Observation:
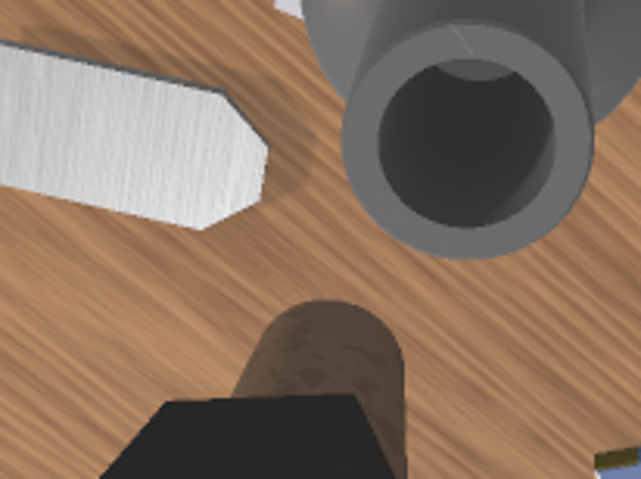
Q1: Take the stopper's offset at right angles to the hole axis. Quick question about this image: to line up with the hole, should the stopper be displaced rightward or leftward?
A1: It should be displaced rightward.

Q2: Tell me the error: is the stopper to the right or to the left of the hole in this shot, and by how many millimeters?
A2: To the left, 8.3 millimeters

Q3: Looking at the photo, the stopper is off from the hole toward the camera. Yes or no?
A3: No

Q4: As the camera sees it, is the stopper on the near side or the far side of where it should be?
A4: the far side

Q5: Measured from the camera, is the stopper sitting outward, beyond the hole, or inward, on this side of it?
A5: Outward
